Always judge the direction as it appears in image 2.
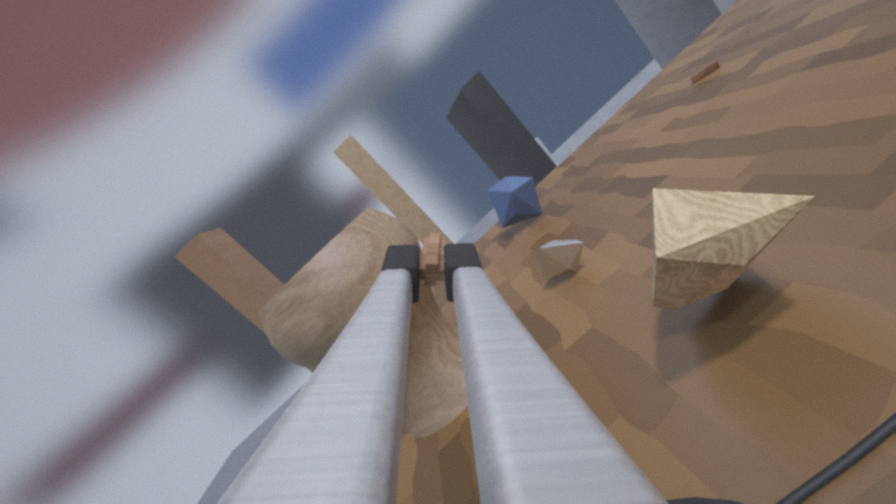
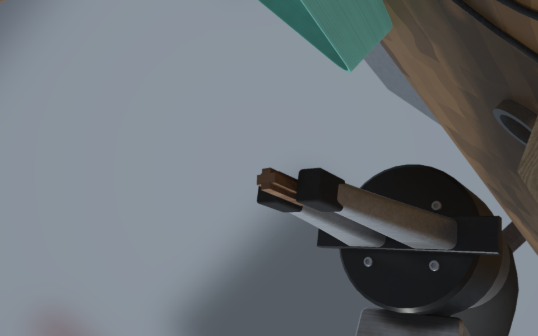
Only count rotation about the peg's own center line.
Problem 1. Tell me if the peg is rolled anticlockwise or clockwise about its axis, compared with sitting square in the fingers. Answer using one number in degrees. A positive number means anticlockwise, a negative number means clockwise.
5
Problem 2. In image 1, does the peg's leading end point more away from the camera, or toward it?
Away
